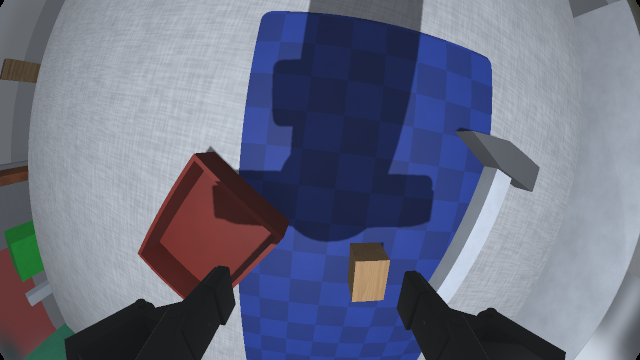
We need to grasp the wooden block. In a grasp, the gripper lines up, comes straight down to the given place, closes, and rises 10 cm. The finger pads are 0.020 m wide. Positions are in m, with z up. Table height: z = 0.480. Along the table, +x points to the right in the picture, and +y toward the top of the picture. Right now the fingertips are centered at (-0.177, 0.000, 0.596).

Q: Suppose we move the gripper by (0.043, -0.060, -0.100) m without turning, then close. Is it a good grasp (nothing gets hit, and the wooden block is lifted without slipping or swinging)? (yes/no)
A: yes
